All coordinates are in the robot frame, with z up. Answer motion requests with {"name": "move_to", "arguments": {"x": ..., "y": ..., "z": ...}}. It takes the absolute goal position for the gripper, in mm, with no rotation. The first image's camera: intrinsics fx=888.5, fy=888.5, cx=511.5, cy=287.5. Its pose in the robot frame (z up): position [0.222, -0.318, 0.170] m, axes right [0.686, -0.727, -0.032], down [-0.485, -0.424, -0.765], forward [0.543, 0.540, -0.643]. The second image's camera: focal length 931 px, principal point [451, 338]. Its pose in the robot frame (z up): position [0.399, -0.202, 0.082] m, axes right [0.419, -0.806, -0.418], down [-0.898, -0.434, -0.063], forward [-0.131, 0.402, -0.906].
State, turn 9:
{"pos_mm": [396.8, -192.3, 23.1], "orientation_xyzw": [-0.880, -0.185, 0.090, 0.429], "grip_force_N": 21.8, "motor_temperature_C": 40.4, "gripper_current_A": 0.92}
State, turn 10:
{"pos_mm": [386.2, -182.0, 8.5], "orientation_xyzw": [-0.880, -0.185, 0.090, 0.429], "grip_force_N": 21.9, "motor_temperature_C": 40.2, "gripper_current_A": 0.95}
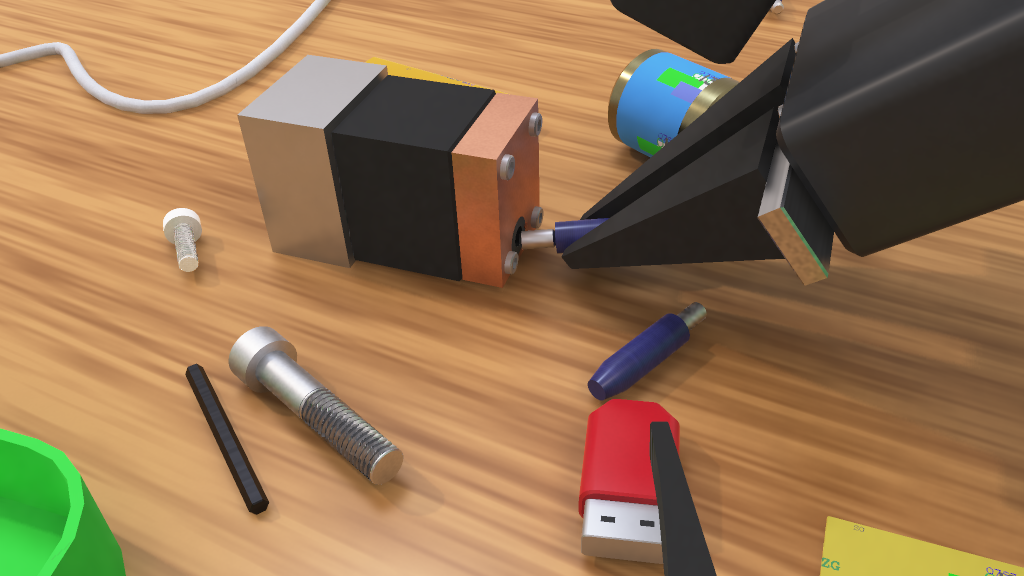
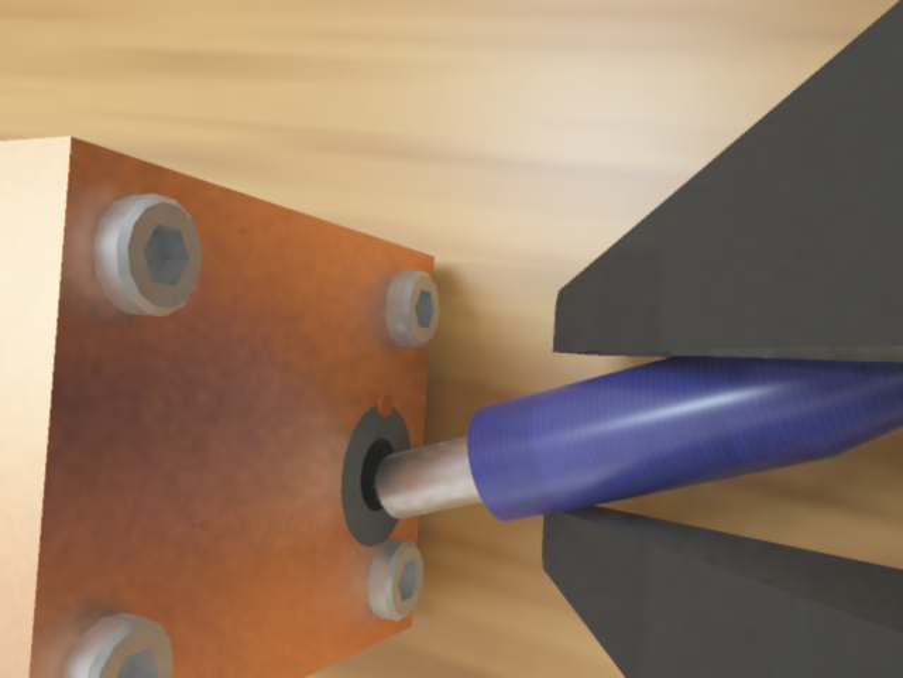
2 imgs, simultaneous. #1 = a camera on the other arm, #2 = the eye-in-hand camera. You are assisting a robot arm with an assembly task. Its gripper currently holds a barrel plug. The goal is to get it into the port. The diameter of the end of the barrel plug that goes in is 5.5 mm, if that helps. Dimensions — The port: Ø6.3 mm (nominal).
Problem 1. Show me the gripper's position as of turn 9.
[396.8, -192.3, 23.1]
